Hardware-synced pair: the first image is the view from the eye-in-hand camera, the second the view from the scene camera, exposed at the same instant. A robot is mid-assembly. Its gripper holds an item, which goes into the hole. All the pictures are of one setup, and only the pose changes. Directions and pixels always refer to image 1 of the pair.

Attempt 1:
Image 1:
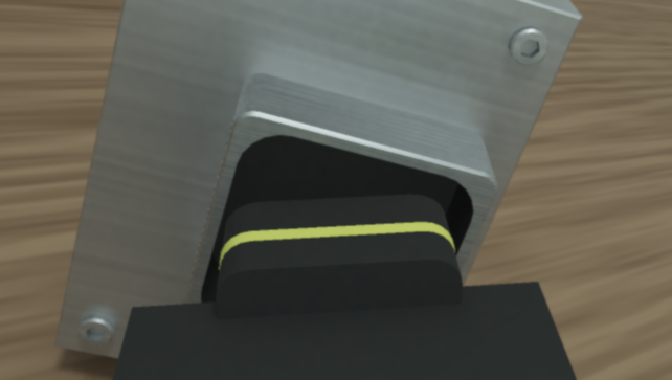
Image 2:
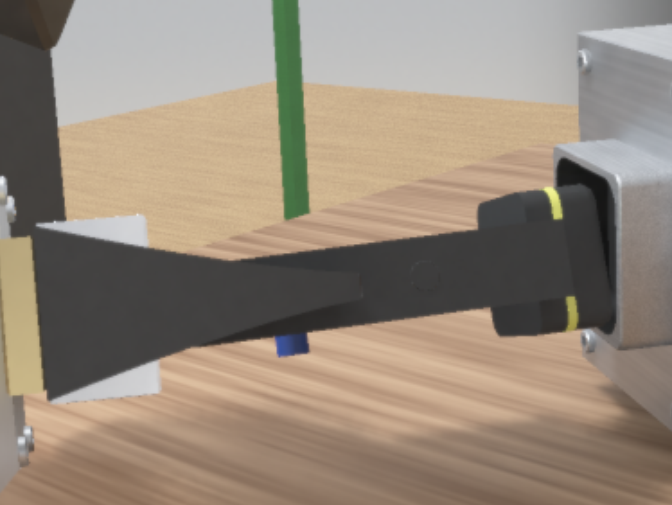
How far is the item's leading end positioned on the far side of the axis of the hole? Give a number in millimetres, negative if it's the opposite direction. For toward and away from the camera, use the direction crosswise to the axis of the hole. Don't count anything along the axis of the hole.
2

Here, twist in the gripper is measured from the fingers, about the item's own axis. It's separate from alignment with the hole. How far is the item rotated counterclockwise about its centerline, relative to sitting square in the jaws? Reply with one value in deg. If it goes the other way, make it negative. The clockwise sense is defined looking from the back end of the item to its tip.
0

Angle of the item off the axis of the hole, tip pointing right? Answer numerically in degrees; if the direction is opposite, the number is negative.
-2

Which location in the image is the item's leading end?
(338, 281)

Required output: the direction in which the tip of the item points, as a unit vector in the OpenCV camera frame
[-0.12, -0.47, 0.87]

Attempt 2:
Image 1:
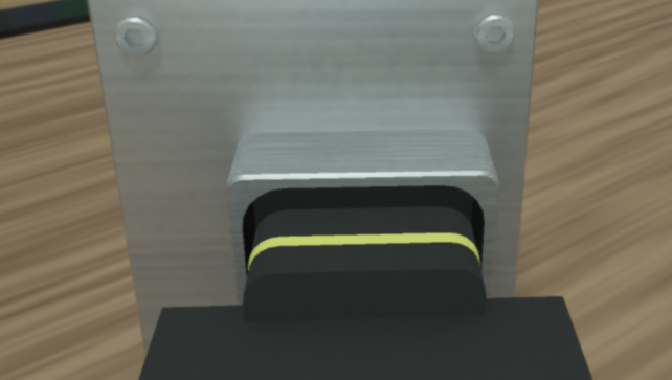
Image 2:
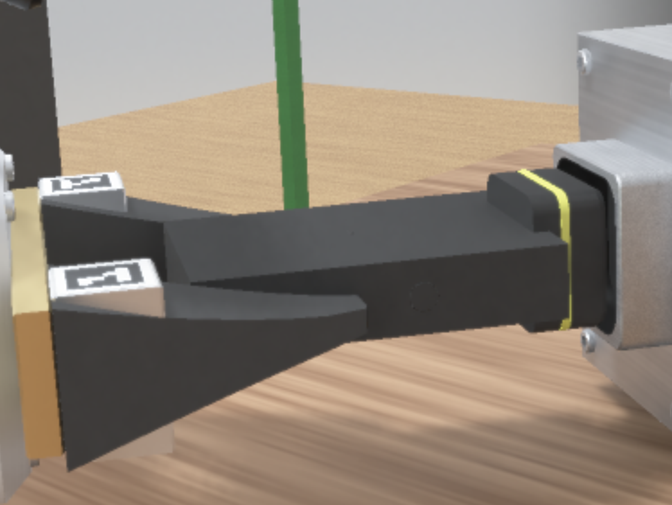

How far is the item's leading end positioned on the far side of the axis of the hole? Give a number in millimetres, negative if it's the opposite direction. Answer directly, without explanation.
0

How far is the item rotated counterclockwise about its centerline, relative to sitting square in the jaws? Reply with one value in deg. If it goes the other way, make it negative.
0

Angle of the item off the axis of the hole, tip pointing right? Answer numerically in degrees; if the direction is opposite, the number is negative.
0

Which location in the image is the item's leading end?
(365, 291)

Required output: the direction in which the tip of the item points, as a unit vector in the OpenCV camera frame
[-0.06, -0.44, 0.90]

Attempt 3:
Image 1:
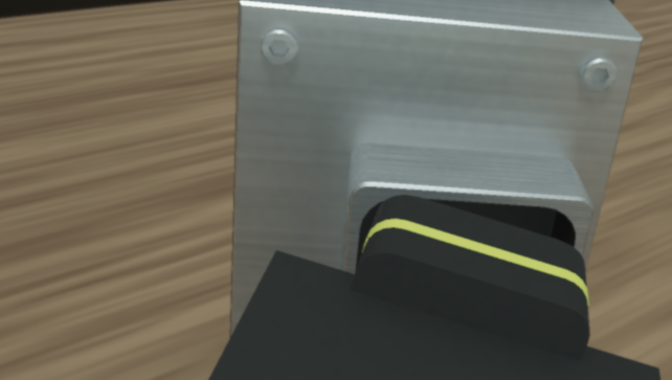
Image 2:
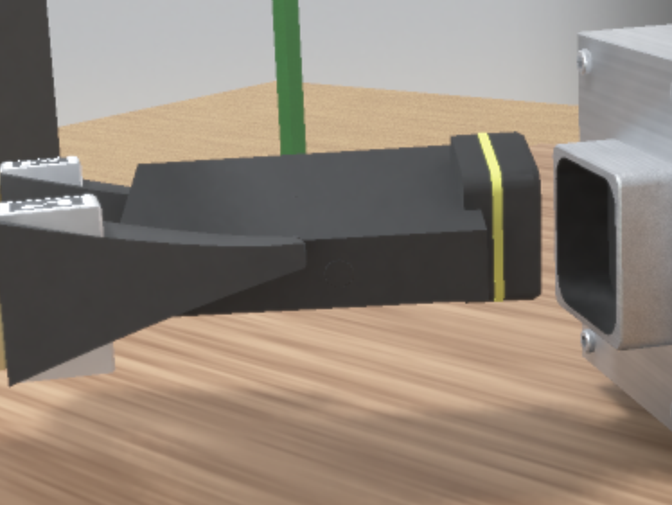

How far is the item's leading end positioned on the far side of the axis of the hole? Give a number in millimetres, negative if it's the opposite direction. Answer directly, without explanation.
-7

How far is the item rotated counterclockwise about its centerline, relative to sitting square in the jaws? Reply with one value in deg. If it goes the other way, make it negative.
-14

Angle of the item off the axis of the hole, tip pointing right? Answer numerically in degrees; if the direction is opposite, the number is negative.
11

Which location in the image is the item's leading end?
(459, 297)

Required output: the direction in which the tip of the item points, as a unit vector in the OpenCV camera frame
[0.14, -0.42, 0.90]

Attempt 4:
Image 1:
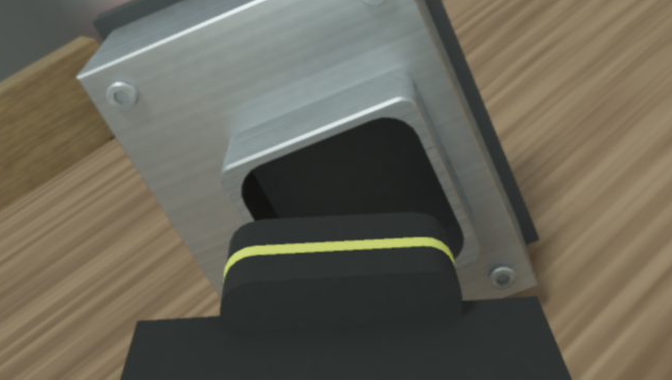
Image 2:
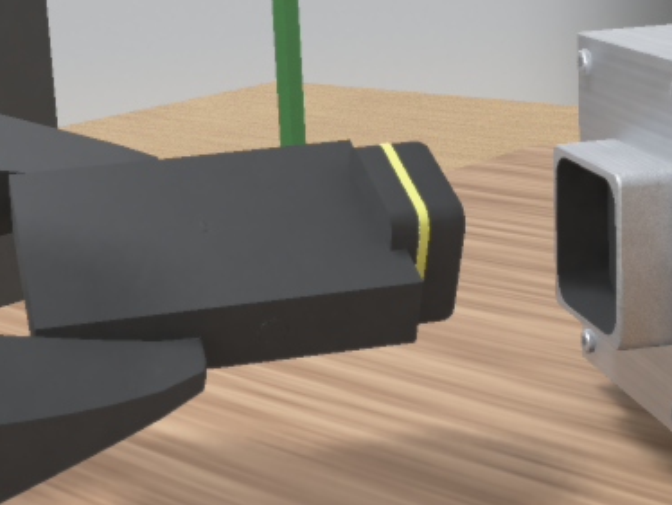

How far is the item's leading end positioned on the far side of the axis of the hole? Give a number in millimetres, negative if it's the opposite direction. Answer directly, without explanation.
-6

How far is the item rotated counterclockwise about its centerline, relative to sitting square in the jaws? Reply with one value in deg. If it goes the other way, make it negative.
0

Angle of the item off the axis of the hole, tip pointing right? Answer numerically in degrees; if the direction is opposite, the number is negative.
-3

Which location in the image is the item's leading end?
(340, 300)

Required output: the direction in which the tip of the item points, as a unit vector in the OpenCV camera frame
[-0.12, -0.41, 0.90]

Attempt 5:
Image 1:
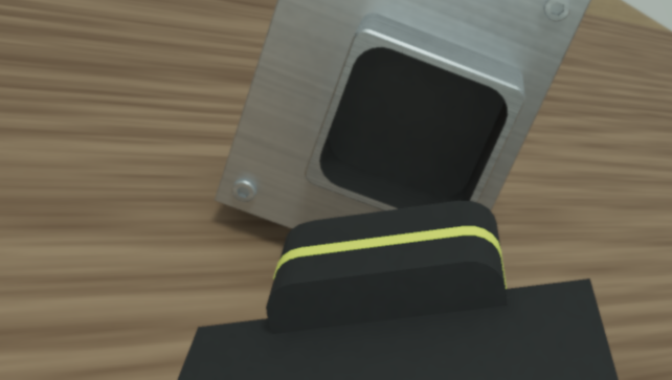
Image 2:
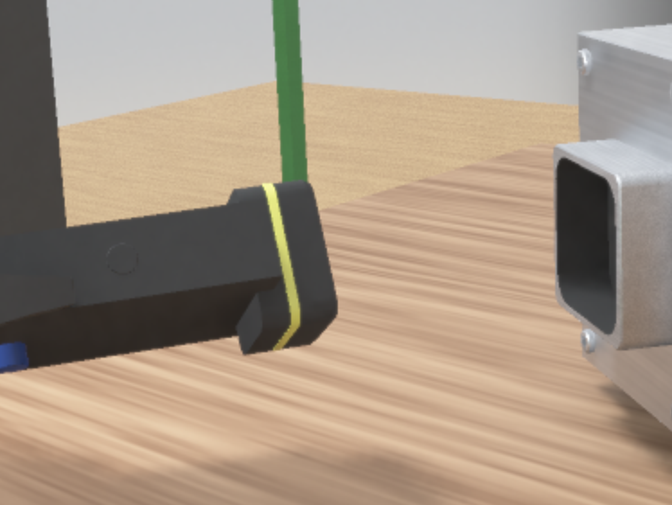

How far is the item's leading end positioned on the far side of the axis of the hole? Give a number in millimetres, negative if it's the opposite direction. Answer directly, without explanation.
-2

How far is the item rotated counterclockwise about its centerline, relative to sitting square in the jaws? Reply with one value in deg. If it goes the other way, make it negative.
10

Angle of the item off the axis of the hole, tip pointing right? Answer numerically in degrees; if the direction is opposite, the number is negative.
-3

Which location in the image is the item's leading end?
(403, 293)

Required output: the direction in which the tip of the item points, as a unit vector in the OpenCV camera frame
[0.02, -0.43, 0.90]

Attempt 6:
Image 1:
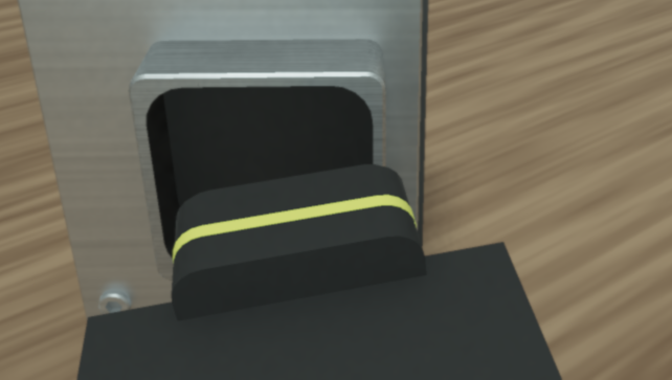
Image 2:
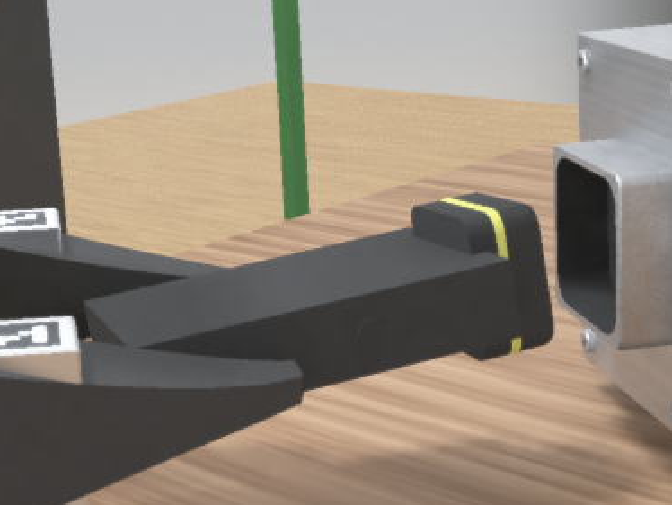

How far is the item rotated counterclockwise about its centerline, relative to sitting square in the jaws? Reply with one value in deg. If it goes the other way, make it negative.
5

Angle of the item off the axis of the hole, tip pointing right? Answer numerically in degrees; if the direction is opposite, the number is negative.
-8

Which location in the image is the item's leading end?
(302, 257)

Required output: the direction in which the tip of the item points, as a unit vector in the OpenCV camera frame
[-0.19, -0.54, 0.82]
